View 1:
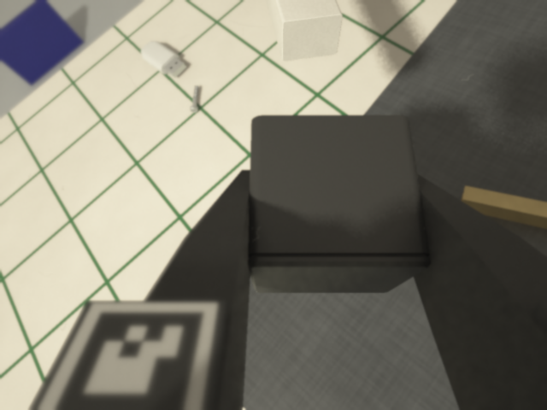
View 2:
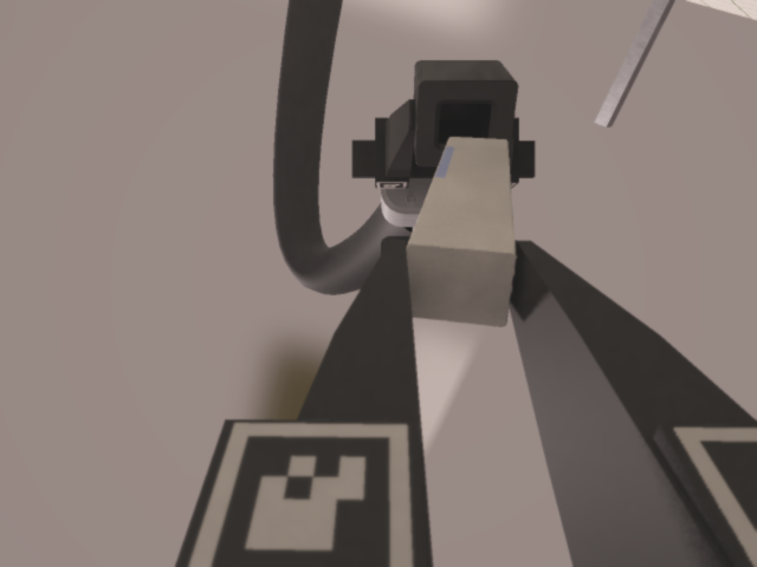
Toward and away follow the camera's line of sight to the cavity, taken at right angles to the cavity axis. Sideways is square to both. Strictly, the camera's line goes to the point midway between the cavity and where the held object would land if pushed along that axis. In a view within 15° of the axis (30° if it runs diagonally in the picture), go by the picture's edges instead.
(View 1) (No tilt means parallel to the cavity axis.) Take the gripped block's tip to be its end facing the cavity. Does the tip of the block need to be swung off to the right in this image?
No.
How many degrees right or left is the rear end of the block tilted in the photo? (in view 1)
11.2° left.
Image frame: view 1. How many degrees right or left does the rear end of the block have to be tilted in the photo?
11.2° right.
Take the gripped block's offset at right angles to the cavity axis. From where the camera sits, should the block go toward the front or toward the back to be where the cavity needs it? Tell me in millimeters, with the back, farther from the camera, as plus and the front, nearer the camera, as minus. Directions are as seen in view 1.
-1.3 mm
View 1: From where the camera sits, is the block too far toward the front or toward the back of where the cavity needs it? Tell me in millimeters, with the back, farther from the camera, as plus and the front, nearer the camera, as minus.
+1.3 mm
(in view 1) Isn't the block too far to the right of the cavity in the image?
No
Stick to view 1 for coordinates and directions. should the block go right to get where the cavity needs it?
yes
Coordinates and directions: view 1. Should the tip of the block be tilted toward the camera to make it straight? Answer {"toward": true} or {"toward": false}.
{"toward": false}
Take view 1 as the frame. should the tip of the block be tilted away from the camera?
yes
